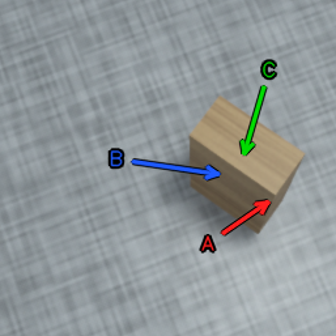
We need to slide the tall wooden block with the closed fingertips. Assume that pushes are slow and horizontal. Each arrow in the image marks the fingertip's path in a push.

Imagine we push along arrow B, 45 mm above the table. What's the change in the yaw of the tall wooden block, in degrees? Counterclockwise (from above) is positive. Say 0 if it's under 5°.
0
